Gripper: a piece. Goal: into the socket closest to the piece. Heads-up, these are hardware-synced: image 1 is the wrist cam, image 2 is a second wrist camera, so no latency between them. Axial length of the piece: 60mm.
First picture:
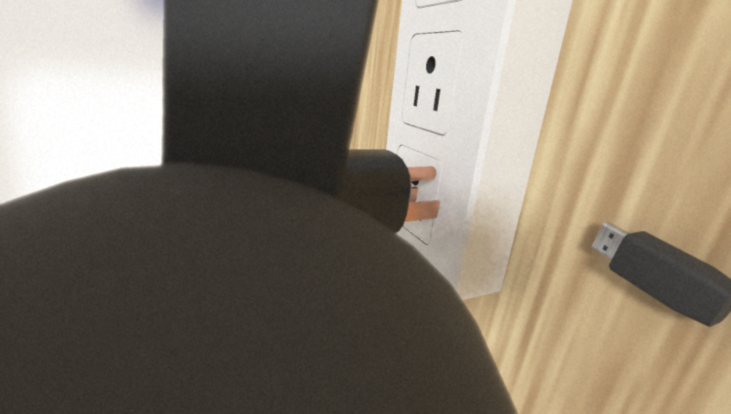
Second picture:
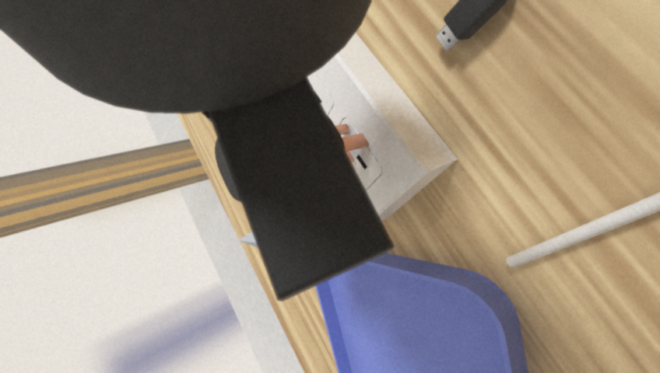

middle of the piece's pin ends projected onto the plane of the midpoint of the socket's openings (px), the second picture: [353, 138]
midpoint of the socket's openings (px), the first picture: [413, 192]
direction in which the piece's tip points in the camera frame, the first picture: [0.88, -0.07, 0.48]
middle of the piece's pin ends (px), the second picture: [352, 138]
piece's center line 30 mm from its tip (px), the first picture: [355, 193]
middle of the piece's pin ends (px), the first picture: [429, 188]
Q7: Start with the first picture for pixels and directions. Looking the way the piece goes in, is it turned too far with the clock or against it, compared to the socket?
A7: With it
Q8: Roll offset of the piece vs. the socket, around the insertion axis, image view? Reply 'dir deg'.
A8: cw 3
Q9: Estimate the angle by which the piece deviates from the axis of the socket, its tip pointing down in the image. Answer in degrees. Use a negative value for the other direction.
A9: 0
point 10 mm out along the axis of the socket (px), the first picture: [390, 194]
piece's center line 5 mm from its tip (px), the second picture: [344, 140]
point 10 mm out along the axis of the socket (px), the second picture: [334, 166]
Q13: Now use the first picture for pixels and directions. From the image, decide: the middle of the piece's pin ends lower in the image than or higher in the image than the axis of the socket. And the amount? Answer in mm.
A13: higher, 1.1 mm
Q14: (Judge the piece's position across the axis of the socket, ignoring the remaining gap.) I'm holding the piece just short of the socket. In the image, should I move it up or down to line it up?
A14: down
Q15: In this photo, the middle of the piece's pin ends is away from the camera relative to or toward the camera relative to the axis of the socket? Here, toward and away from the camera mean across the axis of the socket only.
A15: toward
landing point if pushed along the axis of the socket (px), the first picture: [431, 188]
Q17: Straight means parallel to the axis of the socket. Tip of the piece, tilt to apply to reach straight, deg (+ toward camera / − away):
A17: 3°
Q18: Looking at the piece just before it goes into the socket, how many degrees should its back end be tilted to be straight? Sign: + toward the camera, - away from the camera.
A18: -3°
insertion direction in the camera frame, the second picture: [0.77, -0.28, 0.58]
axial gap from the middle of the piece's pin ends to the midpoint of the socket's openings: 0.8 mm
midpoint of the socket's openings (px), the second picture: [349, 161]
